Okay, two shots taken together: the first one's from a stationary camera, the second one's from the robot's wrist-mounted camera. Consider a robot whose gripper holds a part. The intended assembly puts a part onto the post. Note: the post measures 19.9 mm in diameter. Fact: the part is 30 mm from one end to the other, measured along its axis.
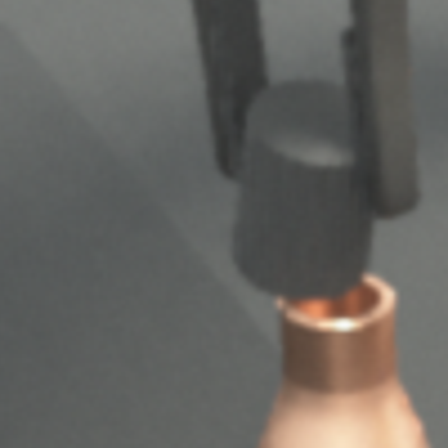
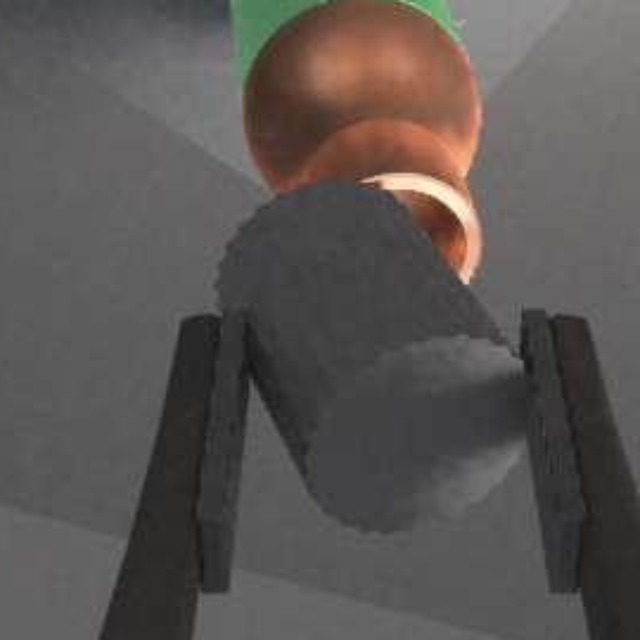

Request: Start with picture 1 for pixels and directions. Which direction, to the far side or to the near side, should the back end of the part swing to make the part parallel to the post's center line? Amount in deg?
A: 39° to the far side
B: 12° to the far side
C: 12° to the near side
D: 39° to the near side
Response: B
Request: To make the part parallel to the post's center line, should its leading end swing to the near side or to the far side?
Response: near side
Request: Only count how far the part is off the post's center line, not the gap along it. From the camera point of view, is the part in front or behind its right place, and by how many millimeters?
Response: Behind, 6.8 mm
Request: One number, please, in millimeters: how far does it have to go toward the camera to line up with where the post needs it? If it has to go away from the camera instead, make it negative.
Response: +6.8 mm
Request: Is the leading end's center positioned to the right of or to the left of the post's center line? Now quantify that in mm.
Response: left, 6.0 mm
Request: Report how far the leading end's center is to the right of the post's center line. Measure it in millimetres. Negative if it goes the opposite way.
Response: -6.0
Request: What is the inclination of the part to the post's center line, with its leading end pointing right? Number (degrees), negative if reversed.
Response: -8
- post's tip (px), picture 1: (336,298)
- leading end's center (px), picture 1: (299,258)
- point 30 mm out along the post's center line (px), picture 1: (329,139)
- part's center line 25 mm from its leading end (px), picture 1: (315,143)
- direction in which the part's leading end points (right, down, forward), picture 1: [-0.20, 0.69, 0.70]
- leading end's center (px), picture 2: (319,272)
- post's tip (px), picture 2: (395,252)
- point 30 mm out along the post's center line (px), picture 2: (435,412)
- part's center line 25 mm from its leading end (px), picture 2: (404,408)
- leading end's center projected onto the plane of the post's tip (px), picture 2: (316,252)
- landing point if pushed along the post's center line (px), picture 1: (300,281)
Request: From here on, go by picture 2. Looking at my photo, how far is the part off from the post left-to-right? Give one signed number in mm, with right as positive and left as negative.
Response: -8.8 mm
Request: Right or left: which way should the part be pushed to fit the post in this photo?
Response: It should be pushed to the right.
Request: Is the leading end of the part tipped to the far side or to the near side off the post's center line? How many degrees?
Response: near side, 5°
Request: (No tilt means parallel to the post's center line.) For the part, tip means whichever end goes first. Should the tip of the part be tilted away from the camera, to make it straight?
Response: Yes
